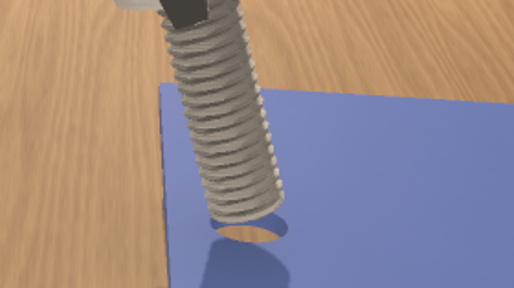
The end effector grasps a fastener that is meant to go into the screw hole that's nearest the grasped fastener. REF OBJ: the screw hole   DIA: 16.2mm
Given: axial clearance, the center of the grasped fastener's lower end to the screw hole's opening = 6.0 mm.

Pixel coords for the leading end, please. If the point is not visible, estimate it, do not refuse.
(247, 206)
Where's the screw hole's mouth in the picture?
(248, 224)
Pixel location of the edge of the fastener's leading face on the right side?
(282, 200)
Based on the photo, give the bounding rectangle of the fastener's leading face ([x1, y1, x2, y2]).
[212, 190, 282, 223]
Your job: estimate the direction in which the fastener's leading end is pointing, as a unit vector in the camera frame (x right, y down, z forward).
[0.25, 0.85, 0.46]
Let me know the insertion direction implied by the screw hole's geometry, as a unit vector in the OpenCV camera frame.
[-0.07, 0.85, 0.52]
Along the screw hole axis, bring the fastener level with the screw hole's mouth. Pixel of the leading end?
(243, 233)
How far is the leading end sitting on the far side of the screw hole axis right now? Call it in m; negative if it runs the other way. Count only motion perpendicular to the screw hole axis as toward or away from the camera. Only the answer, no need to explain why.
-0.0044
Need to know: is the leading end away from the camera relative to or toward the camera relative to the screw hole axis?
Toward
